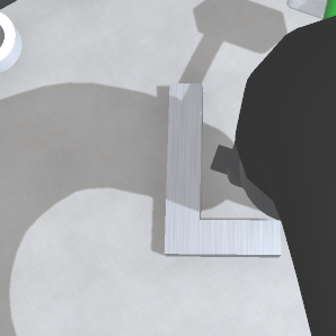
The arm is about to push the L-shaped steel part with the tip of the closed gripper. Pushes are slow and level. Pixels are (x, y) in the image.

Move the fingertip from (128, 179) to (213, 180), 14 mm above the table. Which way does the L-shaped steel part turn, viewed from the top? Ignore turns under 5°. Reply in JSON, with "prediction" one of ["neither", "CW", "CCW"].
{"prediction": "CW"}
